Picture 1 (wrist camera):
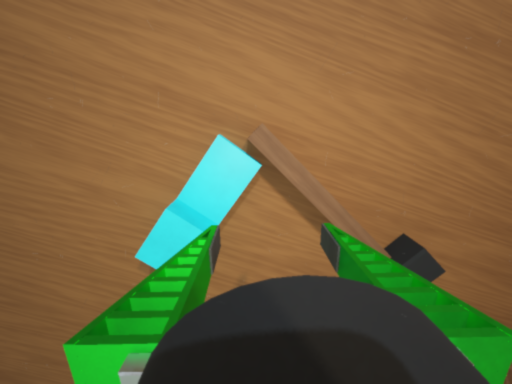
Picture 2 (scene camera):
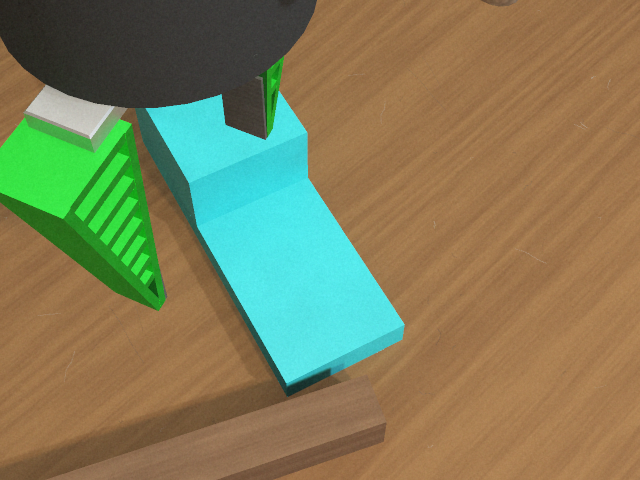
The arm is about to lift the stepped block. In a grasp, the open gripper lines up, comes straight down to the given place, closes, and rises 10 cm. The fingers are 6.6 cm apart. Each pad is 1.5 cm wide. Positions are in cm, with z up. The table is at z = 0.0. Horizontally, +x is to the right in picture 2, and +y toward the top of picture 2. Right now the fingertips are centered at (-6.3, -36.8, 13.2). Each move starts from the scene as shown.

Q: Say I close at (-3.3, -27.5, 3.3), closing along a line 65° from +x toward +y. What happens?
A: It slips out as the fingers close.

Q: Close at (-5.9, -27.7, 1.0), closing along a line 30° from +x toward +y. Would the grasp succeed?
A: Yes

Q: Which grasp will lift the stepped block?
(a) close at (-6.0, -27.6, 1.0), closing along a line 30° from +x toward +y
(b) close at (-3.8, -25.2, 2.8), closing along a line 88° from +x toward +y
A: (a)

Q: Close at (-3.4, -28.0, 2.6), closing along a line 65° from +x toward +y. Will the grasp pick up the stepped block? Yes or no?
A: No

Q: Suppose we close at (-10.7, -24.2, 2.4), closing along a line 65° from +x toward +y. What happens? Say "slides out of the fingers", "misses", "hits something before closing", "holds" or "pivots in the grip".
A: slides out of the fingers

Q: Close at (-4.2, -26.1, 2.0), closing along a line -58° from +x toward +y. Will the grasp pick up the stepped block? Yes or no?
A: No

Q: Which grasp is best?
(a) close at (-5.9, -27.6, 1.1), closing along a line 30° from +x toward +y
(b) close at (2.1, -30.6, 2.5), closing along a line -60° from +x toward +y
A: (a)

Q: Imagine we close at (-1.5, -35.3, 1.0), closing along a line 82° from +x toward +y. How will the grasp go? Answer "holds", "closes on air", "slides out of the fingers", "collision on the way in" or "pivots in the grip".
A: collision on the way in
